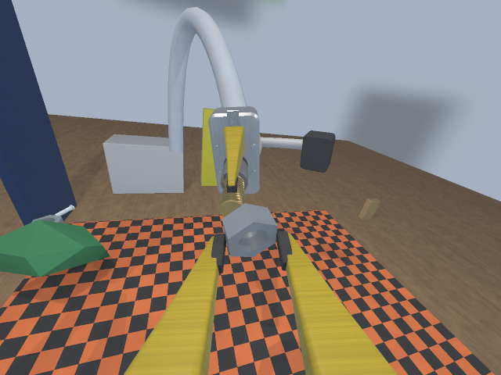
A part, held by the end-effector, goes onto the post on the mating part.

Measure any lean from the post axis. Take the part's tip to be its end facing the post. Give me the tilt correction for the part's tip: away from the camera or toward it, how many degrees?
Away from the camera, 6°
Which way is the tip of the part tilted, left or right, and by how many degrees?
Left, 17 degrees
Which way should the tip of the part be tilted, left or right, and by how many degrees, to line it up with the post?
Right, 17 degrees
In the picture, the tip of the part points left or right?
left
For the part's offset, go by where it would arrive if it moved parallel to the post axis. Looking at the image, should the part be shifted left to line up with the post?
Yes
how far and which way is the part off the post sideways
10.6 mm right
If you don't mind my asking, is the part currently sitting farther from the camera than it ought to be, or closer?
closer
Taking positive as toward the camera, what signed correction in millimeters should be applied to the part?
-4.1 mm
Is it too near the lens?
Yes
